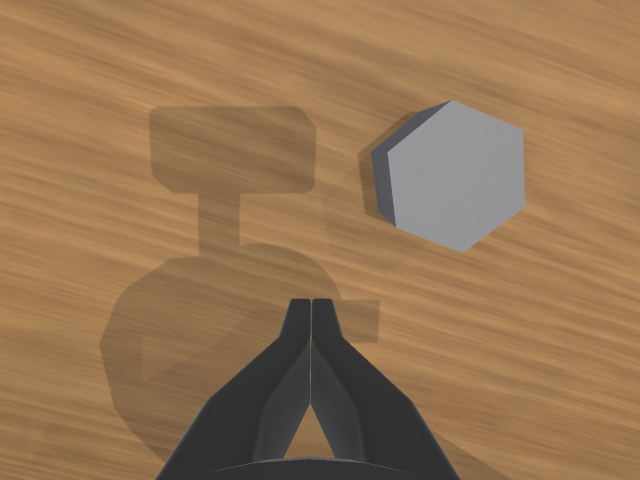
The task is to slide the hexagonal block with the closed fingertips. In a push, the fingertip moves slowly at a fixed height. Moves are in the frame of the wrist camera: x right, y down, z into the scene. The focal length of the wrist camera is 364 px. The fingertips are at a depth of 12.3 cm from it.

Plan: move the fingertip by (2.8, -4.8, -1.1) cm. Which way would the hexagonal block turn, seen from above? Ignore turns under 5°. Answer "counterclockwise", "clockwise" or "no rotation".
clockwise

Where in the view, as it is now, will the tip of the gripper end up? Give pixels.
(401, 183)

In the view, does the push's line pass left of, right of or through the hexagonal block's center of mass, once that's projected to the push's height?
Left of it
